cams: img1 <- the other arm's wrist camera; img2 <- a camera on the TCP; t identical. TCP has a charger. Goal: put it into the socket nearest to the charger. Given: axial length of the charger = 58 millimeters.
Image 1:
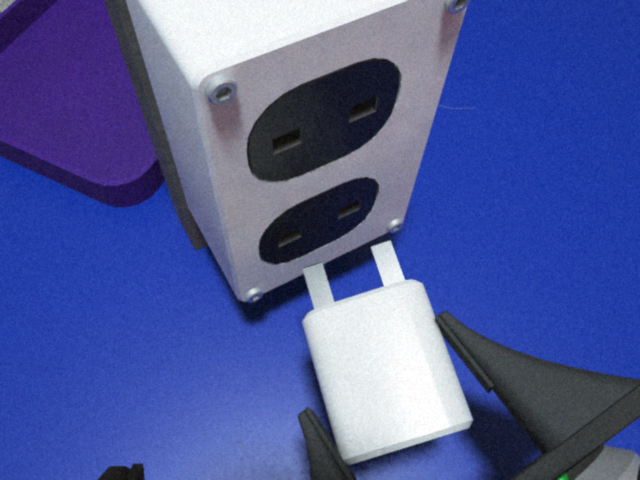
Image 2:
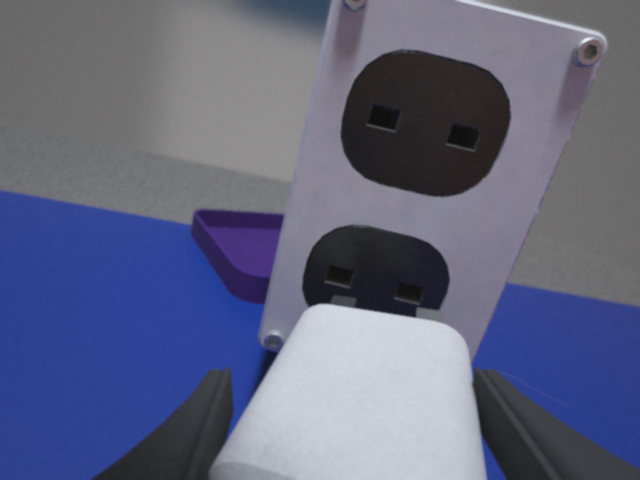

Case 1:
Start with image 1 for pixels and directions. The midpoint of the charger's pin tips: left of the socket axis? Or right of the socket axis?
right

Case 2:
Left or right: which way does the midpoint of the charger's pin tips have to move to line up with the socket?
left

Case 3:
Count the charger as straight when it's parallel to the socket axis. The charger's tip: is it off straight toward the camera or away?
Toward, by 2°.

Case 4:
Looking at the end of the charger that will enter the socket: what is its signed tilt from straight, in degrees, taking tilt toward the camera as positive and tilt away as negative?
2°

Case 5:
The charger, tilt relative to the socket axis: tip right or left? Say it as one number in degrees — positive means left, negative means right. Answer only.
-15

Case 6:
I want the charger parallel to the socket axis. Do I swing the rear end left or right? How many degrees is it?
right, 15°

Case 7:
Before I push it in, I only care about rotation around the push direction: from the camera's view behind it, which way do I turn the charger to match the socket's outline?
Clockwise

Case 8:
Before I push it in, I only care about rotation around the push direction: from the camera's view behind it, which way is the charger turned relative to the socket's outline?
Counterclockwise
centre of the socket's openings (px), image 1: x=320, y=223
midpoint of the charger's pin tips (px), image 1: x=346, y=255
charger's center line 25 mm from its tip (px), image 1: x=371, y=331
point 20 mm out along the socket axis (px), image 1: x=352, y=272
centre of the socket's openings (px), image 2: x=374, y=284
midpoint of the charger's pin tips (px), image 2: x=385, y=308
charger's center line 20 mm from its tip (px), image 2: x=375, y=356
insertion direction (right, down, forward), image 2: [0.06, -0.28, 0.96]
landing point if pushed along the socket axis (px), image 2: x=379, y=285
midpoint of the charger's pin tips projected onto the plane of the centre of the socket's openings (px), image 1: x=324, y=221
